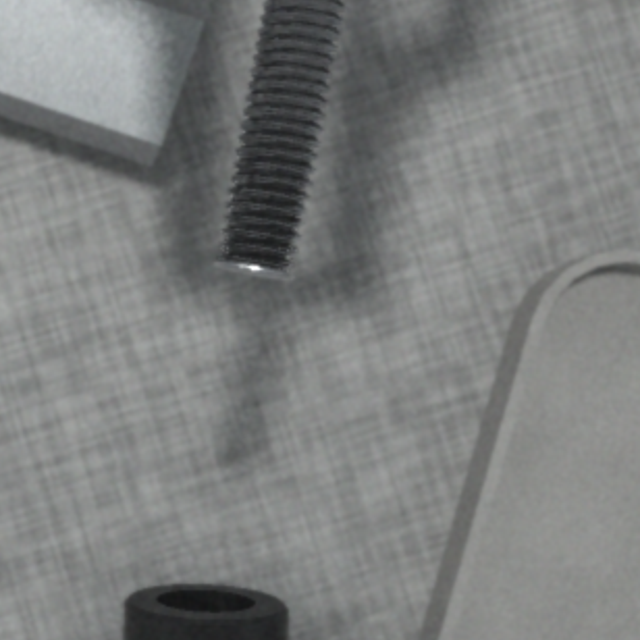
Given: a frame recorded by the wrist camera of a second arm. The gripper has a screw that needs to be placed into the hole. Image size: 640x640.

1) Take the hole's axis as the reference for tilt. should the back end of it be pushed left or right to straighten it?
left

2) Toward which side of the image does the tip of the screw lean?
Left

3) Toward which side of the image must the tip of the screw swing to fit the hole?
Right

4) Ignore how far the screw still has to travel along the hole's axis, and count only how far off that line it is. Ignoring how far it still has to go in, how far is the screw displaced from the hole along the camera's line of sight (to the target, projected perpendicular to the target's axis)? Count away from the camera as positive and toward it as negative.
+13 mm

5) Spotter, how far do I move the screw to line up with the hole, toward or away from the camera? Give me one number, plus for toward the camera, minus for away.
+13 mm

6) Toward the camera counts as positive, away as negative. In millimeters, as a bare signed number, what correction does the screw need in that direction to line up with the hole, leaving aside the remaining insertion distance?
13

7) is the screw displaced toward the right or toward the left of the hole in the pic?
toward the right
